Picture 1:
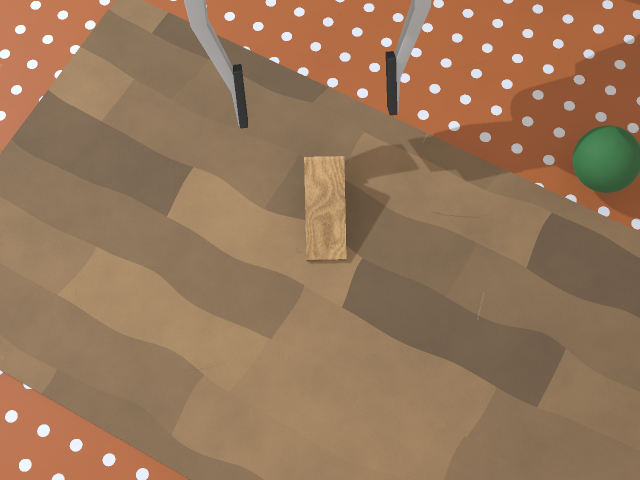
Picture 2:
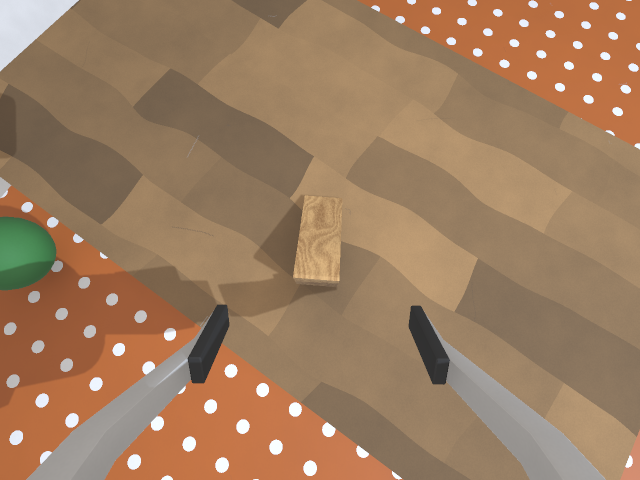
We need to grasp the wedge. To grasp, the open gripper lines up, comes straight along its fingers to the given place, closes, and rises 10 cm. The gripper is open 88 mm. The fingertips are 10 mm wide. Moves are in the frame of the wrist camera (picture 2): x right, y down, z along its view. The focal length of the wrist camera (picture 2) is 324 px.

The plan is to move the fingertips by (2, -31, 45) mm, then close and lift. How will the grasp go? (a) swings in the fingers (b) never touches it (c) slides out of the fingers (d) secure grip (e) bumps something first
d

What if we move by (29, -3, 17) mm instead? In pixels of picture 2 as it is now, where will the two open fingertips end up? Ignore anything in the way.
(292, 301) and (454, 302)

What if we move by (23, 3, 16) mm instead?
(279, 313) and (443, 314)
